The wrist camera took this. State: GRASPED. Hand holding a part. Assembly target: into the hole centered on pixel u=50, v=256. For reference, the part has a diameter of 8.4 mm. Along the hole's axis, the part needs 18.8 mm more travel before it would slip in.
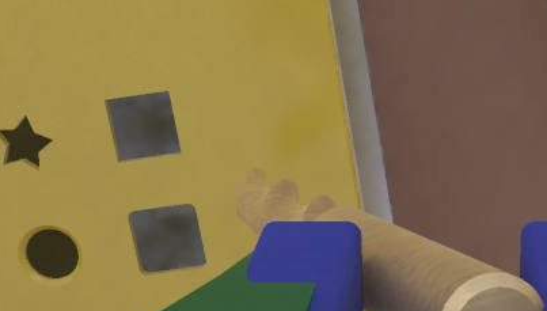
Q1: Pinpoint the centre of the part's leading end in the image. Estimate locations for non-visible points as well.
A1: [251, 194]
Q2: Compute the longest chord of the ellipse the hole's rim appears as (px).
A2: 55
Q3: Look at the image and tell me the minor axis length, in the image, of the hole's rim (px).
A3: 49
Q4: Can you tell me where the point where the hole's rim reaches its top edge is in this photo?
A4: [47, 230]
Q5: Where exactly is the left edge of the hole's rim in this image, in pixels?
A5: [23, 256]
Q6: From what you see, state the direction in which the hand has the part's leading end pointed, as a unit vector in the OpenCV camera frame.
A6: [-0.33, -0.10, 0.94]
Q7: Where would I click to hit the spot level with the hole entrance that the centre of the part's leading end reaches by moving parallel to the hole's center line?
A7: [269, 163]
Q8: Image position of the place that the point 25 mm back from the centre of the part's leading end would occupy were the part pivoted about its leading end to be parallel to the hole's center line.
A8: [220, 246]
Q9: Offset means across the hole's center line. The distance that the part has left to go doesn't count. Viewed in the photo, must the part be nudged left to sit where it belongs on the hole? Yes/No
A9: Yes
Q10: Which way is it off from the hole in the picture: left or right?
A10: Right
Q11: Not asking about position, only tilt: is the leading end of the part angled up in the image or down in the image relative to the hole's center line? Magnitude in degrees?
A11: 9° down
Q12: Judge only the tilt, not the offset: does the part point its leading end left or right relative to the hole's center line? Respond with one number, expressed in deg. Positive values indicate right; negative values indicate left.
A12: -19
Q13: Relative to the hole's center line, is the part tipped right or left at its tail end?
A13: Right
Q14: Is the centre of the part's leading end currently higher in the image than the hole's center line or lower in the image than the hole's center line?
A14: Higher
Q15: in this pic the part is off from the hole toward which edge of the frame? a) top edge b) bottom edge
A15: a
